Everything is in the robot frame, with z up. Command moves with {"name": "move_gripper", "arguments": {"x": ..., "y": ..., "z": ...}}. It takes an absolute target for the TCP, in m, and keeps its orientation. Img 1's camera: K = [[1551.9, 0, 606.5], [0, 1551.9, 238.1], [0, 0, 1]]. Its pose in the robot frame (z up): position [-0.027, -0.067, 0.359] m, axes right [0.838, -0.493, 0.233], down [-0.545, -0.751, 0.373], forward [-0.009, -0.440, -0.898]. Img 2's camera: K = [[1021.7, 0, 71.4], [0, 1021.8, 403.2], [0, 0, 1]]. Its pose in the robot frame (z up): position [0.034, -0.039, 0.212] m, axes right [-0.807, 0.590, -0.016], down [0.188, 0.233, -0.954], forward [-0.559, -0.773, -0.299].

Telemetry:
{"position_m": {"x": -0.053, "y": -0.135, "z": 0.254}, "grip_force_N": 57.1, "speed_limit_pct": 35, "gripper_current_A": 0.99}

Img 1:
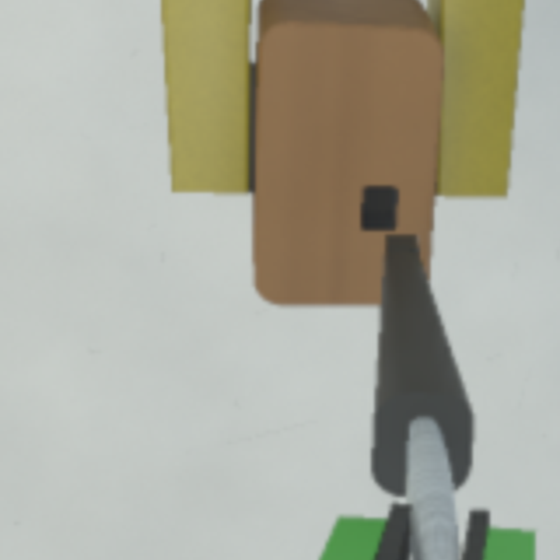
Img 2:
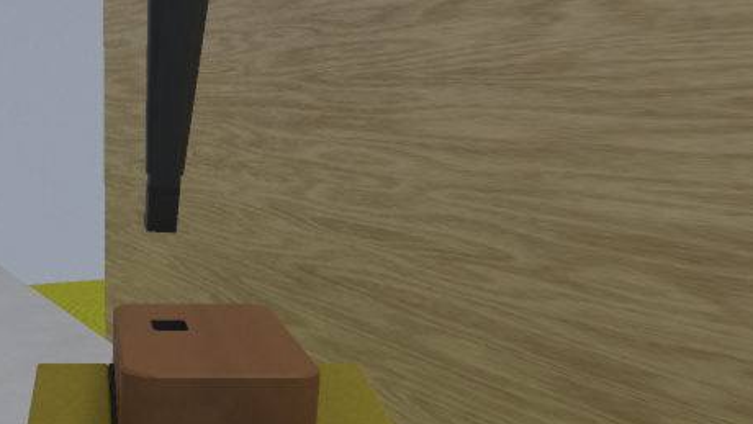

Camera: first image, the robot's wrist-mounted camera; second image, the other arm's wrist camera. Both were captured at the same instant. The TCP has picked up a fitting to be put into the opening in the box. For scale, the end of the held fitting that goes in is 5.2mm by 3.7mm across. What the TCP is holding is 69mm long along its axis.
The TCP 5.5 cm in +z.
{"name": "move_gripper", "arguments": {"x": -0.053, "y": -0.135, "z": 0.309}}

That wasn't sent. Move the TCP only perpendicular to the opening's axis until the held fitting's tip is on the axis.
{"name": "move_gripper", "arguments": {"x": -0.054, "y": -0.133, "z": 0.254}}
